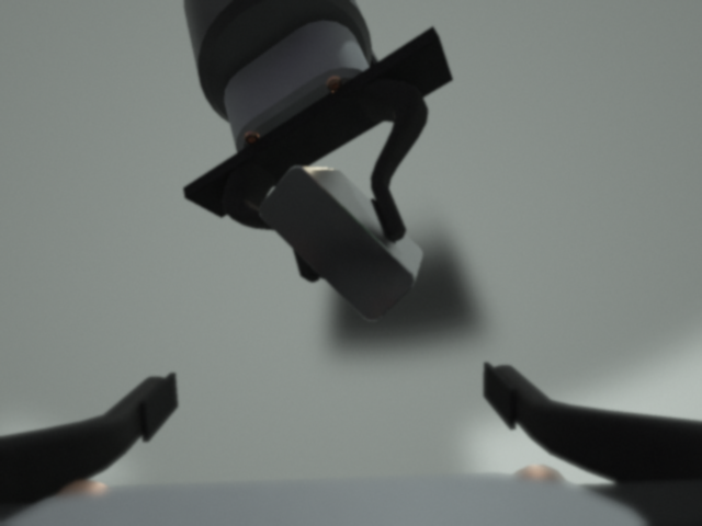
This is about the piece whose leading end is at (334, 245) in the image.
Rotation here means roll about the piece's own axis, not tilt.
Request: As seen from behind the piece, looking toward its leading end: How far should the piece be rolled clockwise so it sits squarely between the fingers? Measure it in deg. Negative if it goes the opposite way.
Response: -19
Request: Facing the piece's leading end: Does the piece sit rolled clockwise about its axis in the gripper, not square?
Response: no
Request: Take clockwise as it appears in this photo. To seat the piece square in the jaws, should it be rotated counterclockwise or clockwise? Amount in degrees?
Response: clockwise, 19°
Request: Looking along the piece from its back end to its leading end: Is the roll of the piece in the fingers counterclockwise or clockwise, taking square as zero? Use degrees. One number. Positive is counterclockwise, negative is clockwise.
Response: -19
